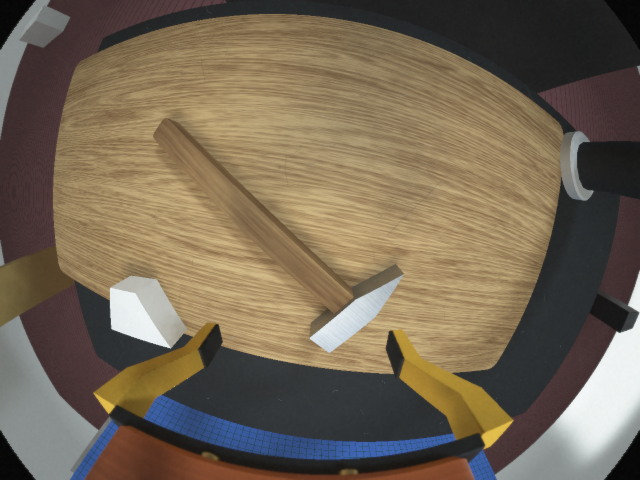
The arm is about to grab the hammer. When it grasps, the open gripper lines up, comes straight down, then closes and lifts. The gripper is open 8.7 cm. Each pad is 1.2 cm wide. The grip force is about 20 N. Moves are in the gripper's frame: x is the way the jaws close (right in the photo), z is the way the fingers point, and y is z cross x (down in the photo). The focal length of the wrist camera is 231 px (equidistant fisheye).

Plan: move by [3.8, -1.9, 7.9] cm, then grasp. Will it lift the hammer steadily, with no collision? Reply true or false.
false

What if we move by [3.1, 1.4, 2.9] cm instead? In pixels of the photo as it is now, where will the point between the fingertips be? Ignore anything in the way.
[353, 330]

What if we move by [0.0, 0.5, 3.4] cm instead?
[306, 313]

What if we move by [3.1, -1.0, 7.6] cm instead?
[349, 270]
